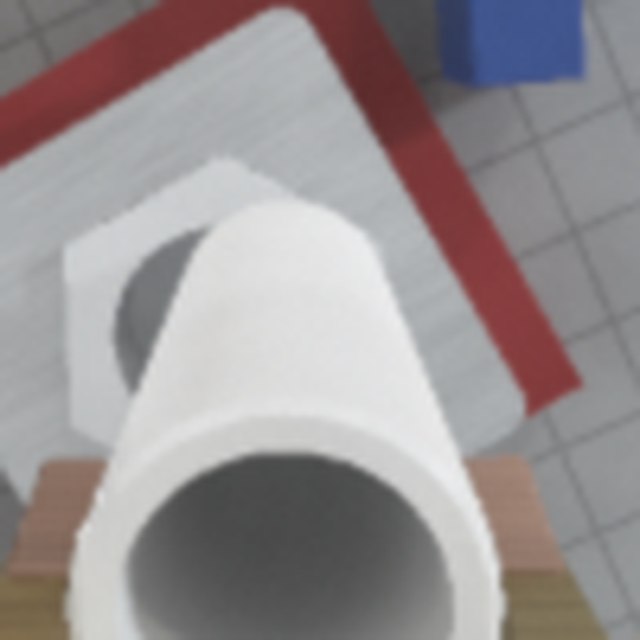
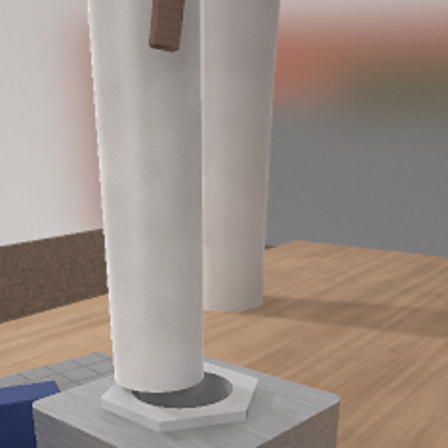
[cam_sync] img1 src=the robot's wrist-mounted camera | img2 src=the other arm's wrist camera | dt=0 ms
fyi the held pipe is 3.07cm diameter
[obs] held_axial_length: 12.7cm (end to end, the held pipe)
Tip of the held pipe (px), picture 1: [284, 302]
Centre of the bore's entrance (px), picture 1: [224, 336]
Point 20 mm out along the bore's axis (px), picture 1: [219, 364]
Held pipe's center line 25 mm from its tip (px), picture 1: [284, 333]
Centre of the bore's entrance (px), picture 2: [182, 387]
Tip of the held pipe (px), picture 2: [159, 375]
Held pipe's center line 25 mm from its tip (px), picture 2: [156, 304]
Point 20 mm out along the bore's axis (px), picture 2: [181, 330]
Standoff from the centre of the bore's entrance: 2 mm
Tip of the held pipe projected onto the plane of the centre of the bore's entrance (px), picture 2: [159, 380]
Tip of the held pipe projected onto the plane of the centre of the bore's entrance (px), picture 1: [284, 299]
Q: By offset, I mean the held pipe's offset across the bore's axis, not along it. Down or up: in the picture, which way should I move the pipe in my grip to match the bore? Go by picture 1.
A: down
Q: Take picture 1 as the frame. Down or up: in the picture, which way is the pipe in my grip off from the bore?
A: up
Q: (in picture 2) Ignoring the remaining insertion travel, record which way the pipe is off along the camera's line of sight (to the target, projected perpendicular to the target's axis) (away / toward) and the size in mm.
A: Away, 8 mm
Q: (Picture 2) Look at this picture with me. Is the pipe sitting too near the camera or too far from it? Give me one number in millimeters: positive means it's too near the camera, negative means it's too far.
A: -8 mm
